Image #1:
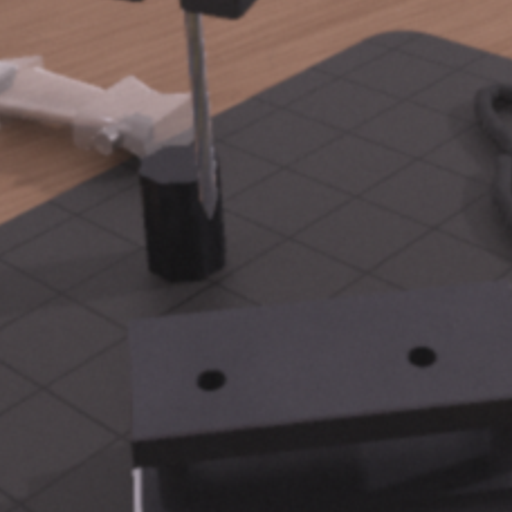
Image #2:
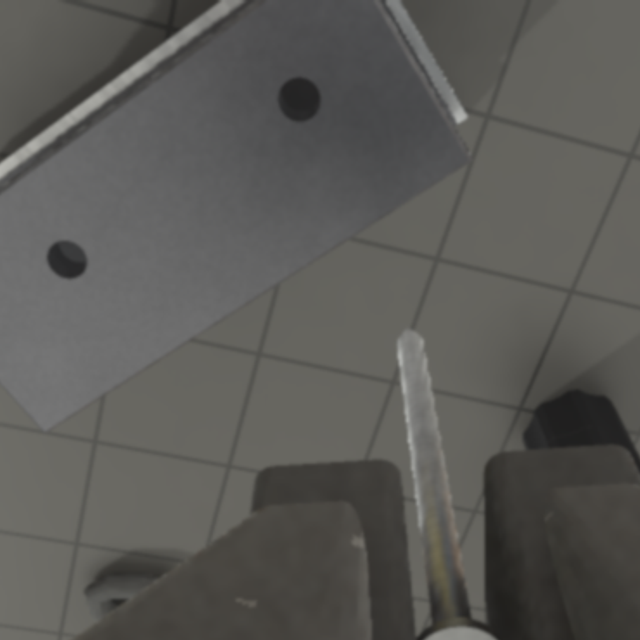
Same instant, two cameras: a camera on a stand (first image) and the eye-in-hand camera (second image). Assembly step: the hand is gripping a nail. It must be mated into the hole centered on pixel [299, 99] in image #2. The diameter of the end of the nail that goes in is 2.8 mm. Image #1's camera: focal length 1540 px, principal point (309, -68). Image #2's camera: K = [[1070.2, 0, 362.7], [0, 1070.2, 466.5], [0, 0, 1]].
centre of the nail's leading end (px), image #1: (210, 218)
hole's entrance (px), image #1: (211, 380)
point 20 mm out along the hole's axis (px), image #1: (202, 279)
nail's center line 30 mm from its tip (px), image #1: (197, 65)
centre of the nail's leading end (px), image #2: (408, 328)
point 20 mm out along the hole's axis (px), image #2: (291, 142)
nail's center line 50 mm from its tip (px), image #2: (449, 606)
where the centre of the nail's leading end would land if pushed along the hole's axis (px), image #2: (402, 291)
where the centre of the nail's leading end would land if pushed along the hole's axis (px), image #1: (214, 274)
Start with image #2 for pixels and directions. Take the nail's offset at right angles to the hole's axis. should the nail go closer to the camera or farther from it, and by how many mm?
closer to the camera, 22 mm
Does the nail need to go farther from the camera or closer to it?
Closer to the camera, by 22 mm.
